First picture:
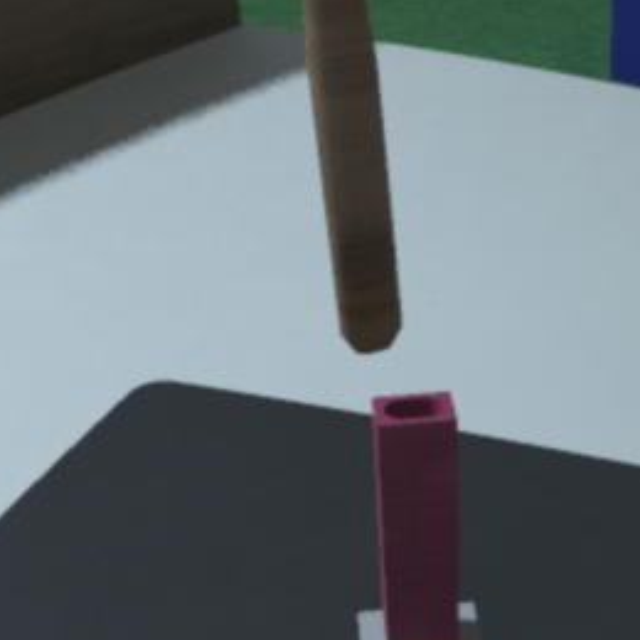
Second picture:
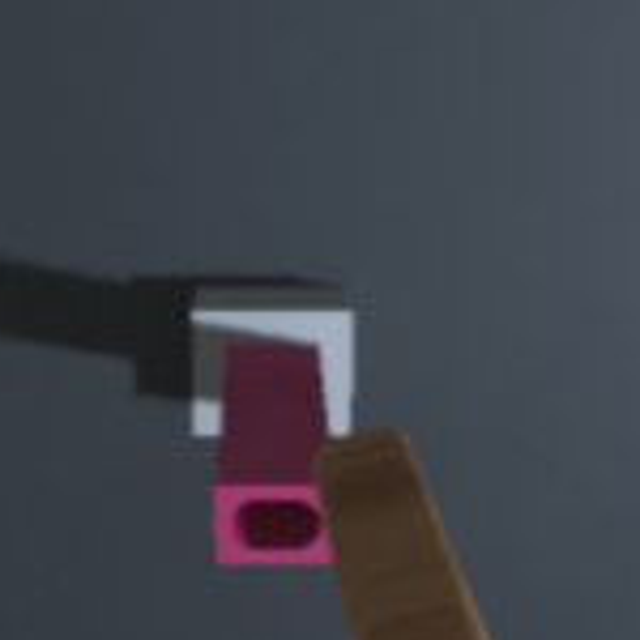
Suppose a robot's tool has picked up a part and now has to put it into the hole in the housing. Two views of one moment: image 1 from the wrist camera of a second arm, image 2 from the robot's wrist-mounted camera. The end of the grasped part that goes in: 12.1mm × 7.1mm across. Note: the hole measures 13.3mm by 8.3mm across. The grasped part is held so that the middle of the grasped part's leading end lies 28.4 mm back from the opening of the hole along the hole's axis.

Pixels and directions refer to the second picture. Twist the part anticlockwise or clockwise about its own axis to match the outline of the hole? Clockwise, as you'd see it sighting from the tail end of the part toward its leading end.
Clockwise
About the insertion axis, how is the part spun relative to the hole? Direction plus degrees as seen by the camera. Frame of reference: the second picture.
CCW 14°
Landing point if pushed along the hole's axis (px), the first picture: (379, 472)
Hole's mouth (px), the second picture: (276, 525)
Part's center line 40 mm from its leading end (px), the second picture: (402, 591)
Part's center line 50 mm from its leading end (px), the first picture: (346, 98)
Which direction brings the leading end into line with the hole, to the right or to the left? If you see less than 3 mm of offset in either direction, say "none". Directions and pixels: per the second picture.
Left
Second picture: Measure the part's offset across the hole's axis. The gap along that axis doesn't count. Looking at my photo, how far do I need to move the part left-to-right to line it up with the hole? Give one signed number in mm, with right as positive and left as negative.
-12 mm
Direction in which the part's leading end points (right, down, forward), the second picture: [-0.10, -0.23, 0.97]
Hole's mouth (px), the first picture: (414, 408)
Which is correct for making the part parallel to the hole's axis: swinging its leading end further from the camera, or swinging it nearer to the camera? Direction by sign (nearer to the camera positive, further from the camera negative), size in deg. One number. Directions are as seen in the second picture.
1
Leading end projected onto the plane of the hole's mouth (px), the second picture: (345, 370)
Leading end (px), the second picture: (358, 447)
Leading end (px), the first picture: (373, 347)
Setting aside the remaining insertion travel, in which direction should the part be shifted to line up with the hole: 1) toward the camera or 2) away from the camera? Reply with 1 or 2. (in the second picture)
2
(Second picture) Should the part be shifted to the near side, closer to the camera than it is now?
No
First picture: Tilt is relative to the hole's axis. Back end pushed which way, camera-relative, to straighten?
Away from the camera.
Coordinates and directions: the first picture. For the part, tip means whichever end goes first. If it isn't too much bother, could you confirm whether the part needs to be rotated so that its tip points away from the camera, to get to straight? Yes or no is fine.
No
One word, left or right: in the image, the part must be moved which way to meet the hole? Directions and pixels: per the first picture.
right
